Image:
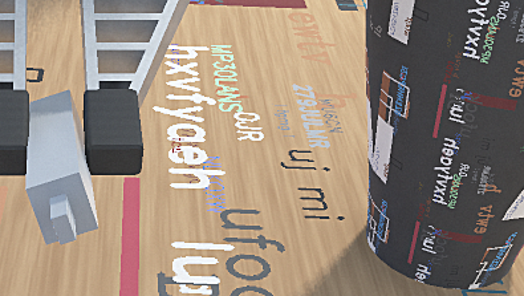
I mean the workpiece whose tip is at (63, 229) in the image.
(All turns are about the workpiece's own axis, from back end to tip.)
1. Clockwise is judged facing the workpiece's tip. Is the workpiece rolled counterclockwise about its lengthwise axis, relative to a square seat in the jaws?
Yes
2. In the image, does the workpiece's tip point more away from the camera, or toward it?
Toward
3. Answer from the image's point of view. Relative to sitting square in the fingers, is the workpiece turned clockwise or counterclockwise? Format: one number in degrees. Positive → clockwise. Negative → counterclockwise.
-18
